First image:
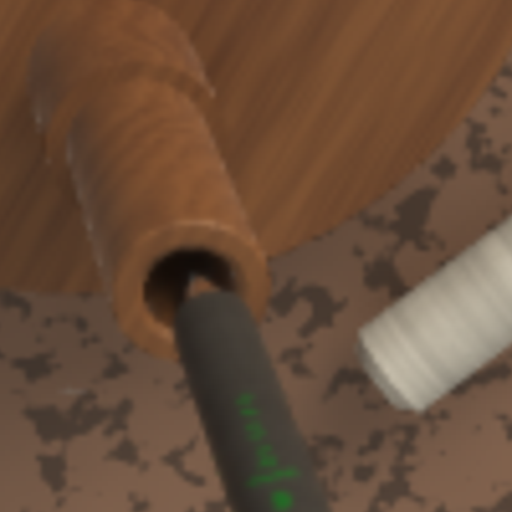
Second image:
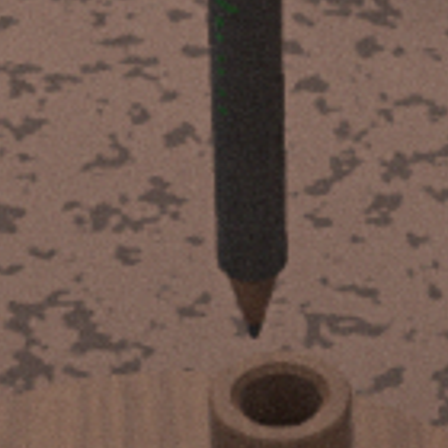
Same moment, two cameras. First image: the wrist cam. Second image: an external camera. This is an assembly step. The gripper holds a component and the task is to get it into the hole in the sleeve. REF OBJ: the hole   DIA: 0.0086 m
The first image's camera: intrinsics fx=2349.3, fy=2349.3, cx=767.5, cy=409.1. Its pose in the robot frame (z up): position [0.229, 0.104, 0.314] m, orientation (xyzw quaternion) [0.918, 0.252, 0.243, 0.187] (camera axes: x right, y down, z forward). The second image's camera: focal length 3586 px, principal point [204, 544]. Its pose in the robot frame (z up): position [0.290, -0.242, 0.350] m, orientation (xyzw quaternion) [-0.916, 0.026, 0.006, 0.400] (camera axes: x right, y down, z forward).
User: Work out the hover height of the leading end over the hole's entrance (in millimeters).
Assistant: 5
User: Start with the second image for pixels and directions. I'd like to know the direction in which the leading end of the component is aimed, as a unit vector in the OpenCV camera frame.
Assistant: [0.03, 0.73, 0.68]
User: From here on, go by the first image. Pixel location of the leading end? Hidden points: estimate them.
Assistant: [195, 277]
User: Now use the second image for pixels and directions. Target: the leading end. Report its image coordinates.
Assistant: [254, 337]
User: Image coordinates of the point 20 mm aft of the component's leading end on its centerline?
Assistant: [249, 179]
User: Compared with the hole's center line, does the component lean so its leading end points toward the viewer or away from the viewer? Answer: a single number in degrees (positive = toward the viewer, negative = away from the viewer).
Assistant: 0.0
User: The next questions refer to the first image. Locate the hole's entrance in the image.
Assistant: [191, 293]
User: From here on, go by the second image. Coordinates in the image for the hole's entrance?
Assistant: [280, 394]
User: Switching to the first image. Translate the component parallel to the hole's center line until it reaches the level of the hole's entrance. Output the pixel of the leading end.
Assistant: [187, 255]
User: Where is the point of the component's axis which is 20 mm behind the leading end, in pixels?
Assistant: [232, 378]
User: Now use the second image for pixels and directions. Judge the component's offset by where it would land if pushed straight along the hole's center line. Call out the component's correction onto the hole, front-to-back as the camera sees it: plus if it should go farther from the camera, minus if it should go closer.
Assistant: -3 mm
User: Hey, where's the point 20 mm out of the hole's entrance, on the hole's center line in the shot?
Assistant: [276, 239]
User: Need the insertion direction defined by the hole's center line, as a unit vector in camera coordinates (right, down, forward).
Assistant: [0.03, 0.73, 0.68]
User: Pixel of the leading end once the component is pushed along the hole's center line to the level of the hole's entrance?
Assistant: [255, 375]
